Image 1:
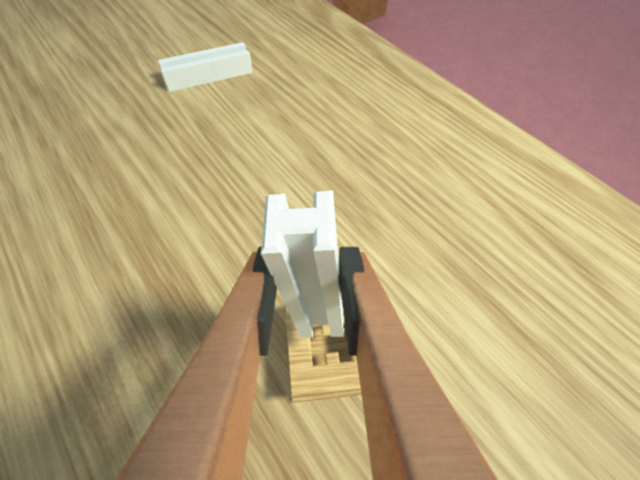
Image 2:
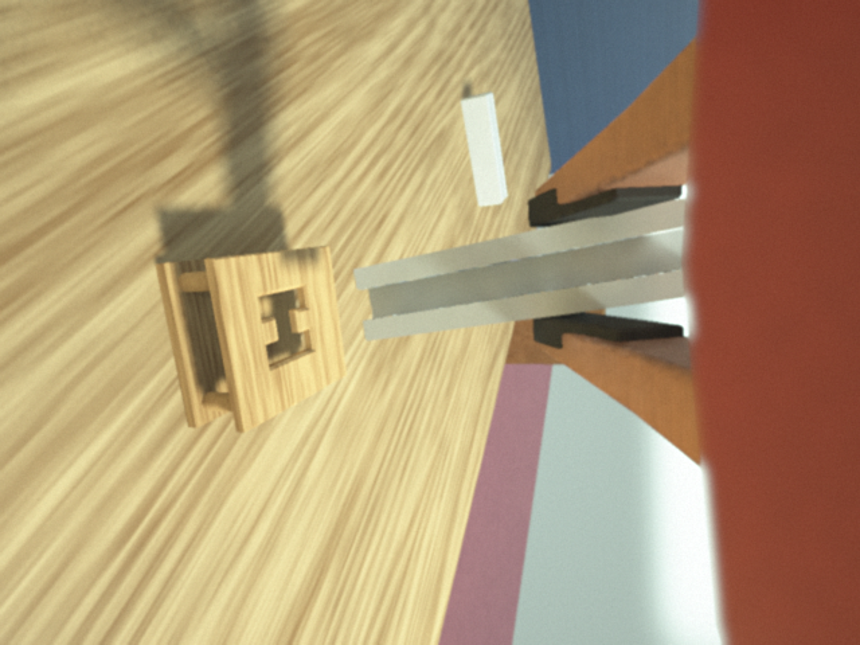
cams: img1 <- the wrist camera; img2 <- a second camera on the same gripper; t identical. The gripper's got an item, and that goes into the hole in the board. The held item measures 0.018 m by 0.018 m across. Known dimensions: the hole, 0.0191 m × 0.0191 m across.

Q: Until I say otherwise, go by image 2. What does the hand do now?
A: Tilt the item's tail end 6° toward the bottom of the picture, pivoting on its tip. Twist it 6° anticlockwise, as seen from its tail end. Shift the item 5 mm toward the bottom of the picture and 3 mm toward the viewer. Then push it straight in.
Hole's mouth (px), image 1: (330, 343)
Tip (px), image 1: (321, 316)
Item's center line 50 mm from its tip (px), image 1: (308, 264)
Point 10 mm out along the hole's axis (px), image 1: (331, 336)
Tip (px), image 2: (374, 303)
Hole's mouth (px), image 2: (289, 324)
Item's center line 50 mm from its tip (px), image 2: (567, 269)
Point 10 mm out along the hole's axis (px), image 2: (318, 324)
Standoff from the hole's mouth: 26 mm
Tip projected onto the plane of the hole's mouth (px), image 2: (296, 306)
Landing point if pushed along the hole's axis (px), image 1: (320, 335)
